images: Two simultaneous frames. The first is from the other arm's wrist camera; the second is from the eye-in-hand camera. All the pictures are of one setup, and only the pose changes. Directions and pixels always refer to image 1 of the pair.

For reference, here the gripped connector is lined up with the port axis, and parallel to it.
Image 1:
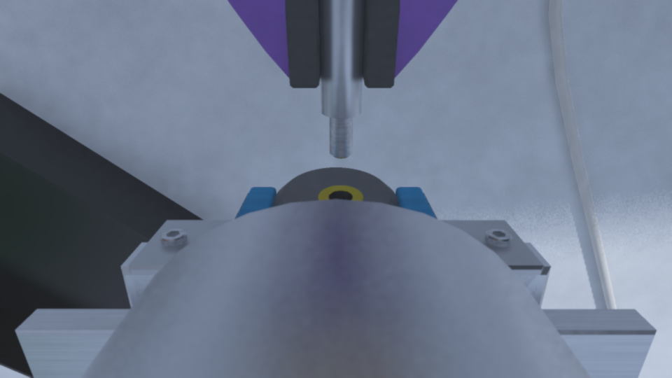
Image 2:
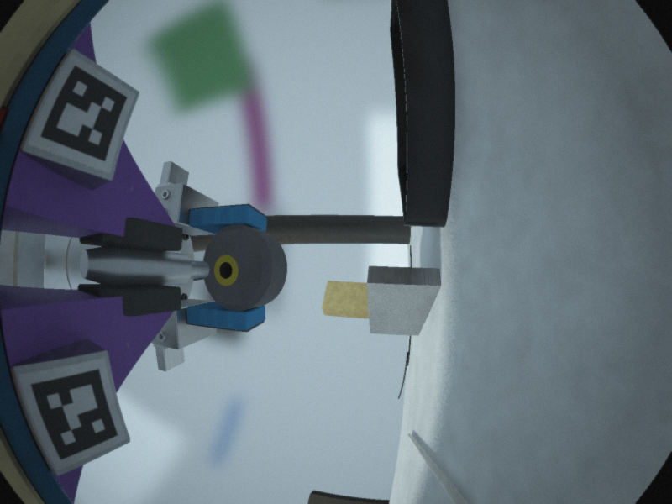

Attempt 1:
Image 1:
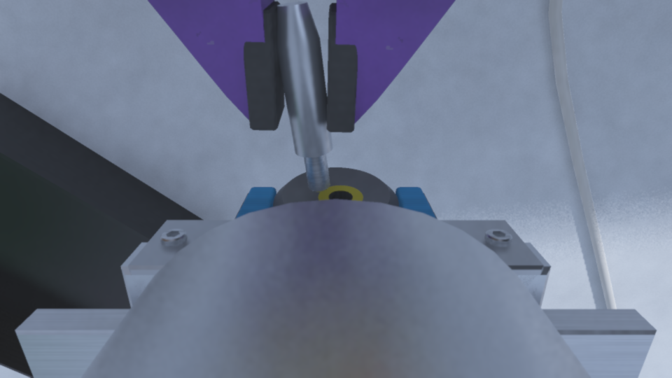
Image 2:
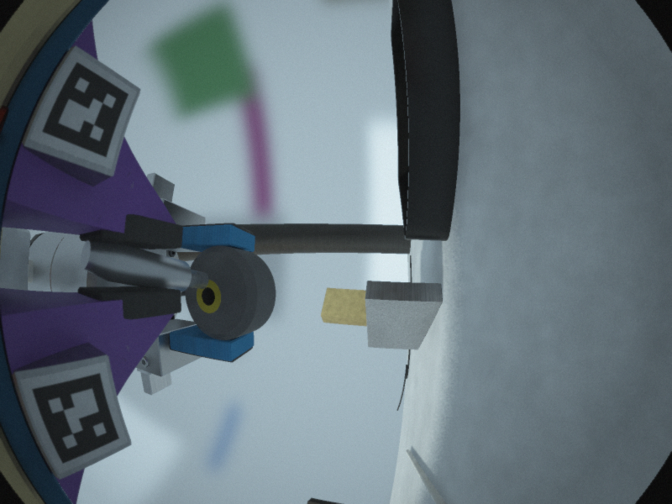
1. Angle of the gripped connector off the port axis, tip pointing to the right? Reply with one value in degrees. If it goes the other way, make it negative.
+6.1
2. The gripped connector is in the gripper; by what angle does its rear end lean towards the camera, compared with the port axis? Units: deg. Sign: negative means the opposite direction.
-0.6
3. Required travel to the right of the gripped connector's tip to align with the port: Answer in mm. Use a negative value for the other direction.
+5.3
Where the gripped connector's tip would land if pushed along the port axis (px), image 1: [320, 196]
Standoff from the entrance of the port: 2.4 mm

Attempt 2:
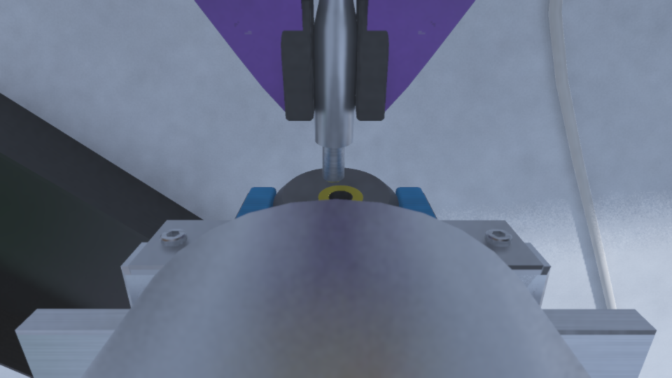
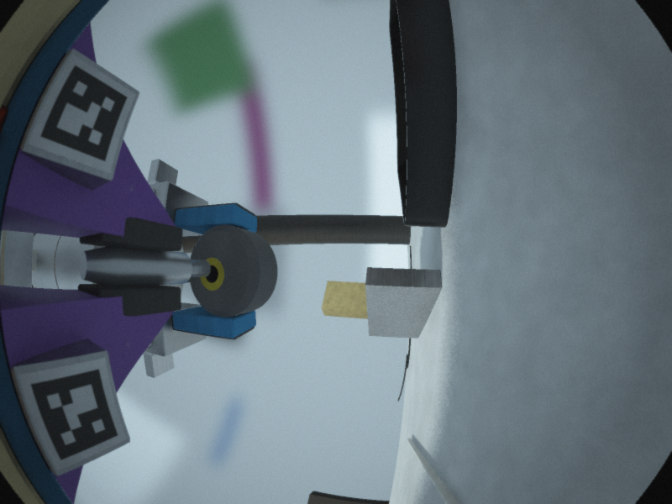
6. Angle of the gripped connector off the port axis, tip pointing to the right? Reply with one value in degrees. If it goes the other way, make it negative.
-1.0
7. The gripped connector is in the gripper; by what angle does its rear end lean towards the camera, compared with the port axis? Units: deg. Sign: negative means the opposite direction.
+2.0
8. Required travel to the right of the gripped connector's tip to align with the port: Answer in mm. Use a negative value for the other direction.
+1.9
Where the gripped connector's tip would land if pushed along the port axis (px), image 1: [333, 193]
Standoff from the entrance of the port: 4.5 mm
